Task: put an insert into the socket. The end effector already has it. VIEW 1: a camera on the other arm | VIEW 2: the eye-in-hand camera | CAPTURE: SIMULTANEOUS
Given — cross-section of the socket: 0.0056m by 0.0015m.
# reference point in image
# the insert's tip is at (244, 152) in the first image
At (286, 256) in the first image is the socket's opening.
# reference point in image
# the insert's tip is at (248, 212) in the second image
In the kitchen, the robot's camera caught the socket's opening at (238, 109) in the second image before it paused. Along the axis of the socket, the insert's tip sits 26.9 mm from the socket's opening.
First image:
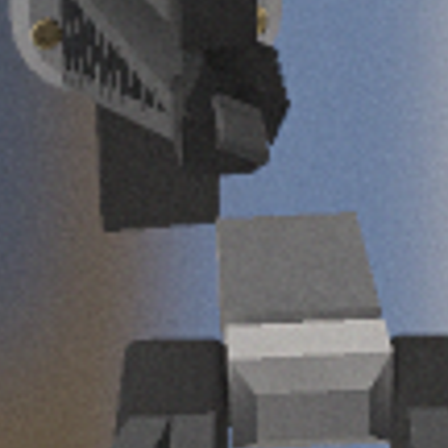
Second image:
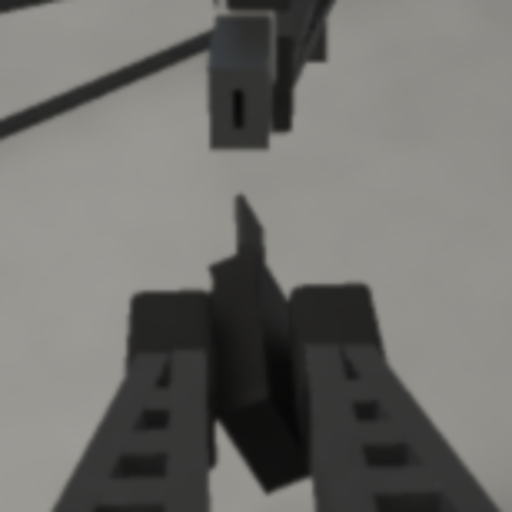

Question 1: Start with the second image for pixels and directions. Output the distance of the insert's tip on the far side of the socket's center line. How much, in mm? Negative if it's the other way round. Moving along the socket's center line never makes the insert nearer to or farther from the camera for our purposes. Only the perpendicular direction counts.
-2.3
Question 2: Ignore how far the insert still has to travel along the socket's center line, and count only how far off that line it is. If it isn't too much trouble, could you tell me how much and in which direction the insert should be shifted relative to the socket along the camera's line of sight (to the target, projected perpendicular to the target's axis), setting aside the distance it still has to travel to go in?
2.3 mm away from the camera
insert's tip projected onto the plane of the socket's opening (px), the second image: (258, 95)
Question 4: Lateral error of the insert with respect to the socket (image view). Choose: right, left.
Right
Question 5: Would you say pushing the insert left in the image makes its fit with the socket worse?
No
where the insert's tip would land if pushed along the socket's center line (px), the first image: (263, 284)
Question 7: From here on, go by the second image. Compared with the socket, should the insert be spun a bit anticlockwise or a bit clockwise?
clockwise
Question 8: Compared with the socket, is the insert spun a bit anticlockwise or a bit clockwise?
anticlockwise
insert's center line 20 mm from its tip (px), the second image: (257, 328)
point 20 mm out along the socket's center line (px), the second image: (228, 194)
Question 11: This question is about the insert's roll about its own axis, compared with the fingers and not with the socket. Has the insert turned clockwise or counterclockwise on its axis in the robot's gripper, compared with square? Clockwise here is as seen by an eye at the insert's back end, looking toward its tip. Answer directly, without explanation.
counterclockwise
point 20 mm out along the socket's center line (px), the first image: (269, 156)
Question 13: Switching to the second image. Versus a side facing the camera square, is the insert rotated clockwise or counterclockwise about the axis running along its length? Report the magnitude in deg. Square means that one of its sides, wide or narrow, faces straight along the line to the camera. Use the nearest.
23° counterclockwise
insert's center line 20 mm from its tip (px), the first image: (235, 91)
